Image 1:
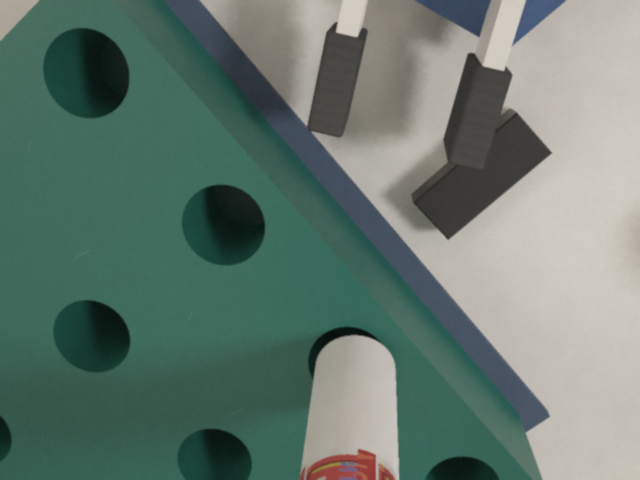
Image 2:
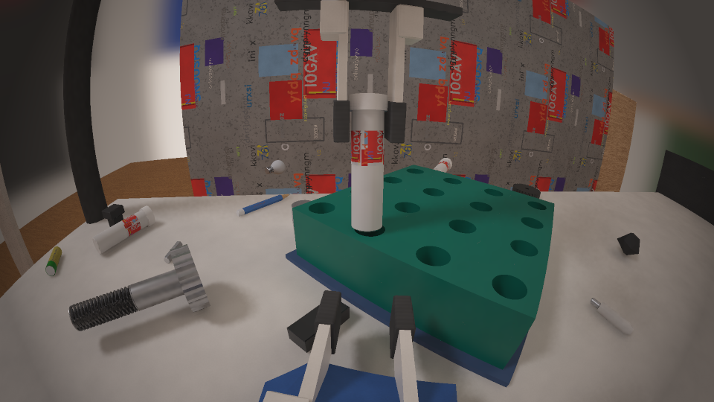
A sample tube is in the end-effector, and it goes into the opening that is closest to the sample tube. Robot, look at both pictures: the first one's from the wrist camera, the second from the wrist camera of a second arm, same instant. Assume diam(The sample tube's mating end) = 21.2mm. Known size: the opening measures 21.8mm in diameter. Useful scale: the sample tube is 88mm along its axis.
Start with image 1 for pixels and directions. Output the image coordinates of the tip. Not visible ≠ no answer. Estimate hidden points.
(355, 367)
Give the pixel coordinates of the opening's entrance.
(348, 363)
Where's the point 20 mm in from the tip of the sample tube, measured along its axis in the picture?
(352, 415)
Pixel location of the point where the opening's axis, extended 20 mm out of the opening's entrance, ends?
(344, 401)
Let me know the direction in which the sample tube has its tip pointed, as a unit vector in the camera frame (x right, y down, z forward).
[0.08, -0.42, 0.90]
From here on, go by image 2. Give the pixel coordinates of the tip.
(366, 226)
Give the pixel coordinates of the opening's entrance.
(369, 228)
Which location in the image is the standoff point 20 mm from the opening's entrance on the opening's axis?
(370, 202)
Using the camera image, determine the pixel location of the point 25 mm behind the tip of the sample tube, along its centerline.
(367, 191)
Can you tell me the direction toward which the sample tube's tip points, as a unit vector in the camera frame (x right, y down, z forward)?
[0.00, 0.97, 0.26]
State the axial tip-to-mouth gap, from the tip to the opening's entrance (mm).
2
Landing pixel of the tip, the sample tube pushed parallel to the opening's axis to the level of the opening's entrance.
(366, 228)
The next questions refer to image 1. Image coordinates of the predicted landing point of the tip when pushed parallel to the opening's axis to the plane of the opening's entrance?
(355, 364)
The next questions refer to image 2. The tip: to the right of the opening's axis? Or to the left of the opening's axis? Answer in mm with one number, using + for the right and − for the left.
-2
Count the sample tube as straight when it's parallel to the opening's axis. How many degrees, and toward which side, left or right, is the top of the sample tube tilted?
2 degrees, left
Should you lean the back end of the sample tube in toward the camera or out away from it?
toward
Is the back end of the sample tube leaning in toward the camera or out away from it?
away
